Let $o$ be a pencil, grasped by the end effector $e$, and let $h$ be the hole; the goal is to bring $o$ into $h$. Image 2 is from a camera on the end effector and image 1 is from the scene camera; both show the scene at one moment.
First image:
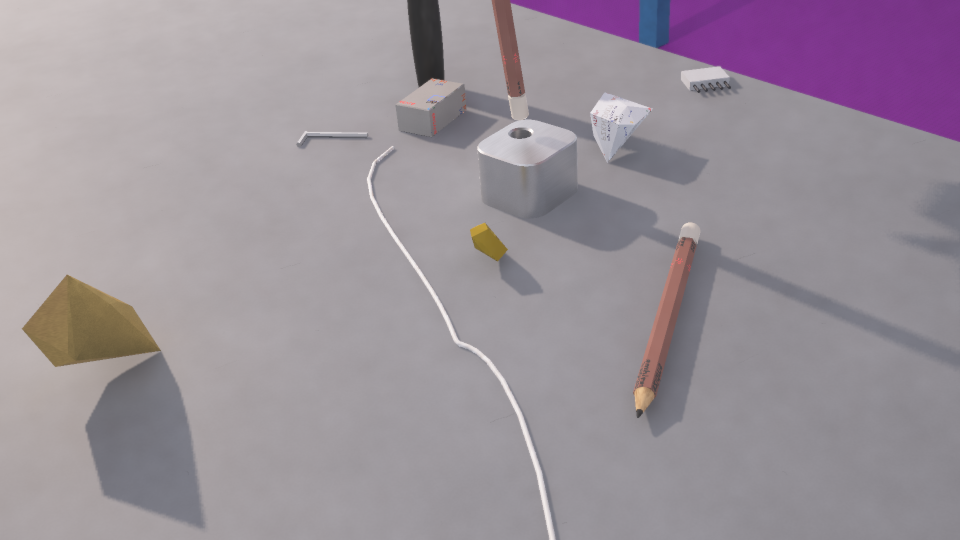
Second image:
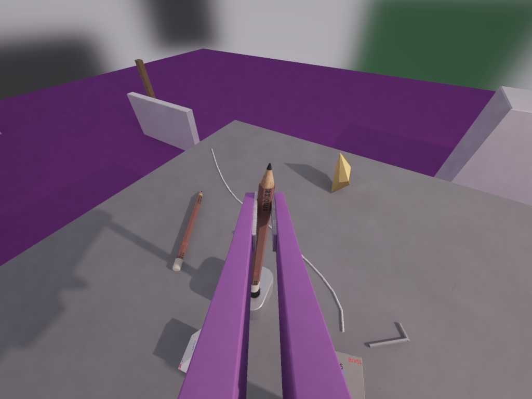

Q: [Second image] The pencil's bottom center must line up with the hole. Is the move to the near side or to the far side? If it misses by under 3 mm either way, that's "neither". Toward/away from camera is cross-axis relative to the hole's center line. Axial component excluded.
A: neither
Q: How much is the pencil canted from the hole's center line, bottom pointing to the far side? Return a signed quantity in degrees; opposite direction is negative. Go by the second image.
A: -2
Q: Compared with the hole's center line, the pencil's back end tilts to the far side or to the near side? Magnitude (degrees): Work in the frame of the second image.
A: 2 deg to the far side
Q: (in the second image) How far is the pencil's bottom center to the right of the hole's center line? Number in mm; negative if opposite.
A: 0
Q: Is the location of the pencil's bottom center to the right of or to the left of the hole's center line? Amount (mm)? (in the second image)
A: 0 mm
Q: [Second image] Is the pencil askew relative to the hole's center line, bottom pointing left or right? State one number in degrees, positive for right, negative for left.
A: -6
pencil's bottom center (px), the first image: (520,117)
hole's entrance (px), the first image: (520,133)
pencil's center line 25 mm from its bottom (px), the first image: (513,74)
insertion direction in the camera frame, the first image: [0.07, 0.83, 0.56]
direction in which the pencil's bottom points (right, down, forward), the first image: [0.17, 0.80, 0.57]
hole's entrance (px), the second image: (254,291)
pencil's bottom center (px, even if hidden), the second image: (253,288)
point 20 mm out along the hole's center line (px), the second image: (253,283)
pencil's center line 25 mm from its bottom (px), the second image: (255,275)
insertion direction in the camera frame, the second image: [0.00, 0.70, 0.72]
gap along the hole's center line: 9 mm
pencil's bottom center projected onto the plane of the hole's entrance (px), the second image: (254,292)
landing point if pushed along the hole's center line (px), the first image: (521,132)
